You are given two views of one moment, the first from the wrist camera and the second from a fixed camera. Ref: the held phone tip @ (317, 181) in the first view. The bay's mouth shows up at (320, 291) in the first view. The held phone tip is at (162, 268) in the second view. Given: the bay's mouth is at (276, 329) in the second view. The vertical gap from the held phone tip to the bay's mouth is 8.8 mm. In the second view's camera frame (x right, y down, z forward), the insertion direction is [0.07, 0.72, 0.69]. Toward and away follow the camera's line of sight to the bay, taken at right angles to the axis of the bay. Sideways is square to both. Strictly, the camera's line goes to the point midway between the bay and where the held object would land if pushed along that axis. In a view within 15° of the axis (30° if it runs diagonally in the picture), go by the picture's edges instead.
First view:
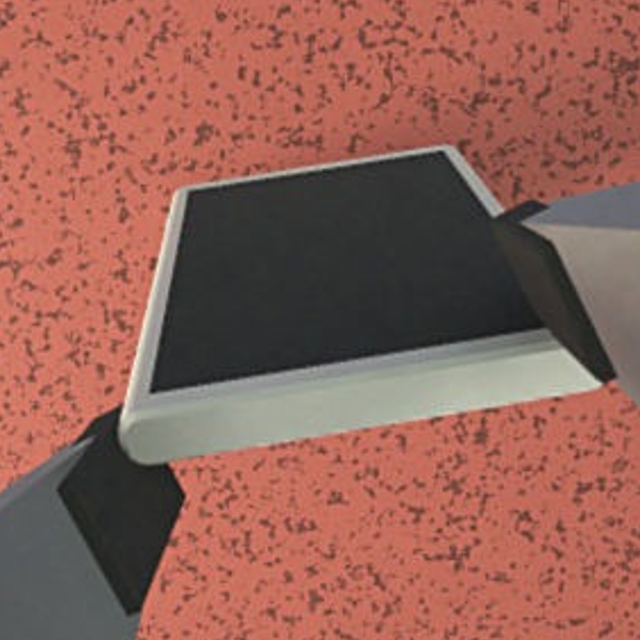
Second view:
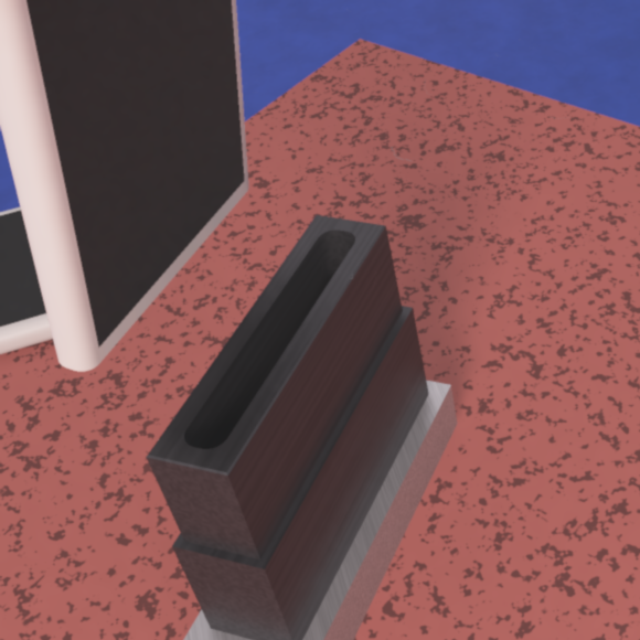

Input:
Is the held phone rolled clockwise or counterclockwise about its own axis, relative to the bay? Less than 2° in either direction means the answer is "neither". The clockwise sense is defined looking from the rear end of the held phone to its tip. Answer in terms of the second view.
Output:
neither
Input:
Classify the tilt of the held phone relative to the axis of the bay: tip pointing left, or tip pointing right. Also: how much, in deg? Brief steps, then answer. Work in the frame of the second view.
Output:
Tip at (162, 268)
50 mm back along its center line: (135, 81)
If it were straight, that would be at (90, 78)
The difference has a component of 41.6 px right
At about 5.23 px/mm, that's 41.6 / 5.23 = 8.0 mm
Its rear end leans asin(8.0 / 50) = 9° that way, so its tip points left
=> Left, 9°
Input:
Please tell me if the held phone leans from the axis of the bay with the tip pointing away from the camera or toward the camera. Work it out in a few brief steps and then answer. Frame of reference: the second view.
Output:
If it were straight, the held phone would be seen about 53° from end-on
It's seen about 48° from end-on
Its rear end leans 53 - 48 = 5° toward the camera, so its tip points away from the camera
=> Away
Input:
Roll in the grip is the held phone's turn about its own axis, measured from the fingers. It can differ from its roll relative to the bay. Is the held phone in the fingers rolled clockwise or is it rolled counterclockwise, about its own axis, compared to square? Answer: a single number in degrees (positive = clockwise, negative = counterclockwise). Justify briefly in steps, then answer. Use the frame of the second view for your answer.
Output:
Across its tip, its midline runs from (148, 263) to (175, 272)
Square in the fingers, that would run from (146, 266) to (177, 269)
So it's rolled about 18° clockwise
=> 18
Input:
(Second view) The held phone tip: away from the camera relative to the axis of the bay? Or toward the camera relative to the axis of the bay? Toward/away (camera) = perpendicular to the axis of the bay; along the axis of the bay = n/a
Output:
Away
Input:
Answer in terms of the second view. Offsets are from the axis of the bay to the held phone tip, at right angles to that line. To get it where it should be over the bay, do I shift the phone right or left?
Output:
right
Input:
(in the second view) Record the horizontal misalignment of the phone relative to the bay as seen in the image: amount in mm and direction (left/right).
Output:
19.5 mm left
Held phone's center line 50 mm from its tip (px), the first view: (334, 255)
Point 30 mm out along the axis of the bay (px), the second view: (245, 225)
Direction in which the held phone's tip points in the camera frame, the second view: [-0.11, 0.70, 0.71]
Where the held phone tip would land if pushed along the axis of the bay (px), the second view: (172, 296)
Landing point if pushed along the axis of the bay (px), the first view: (317, 177)
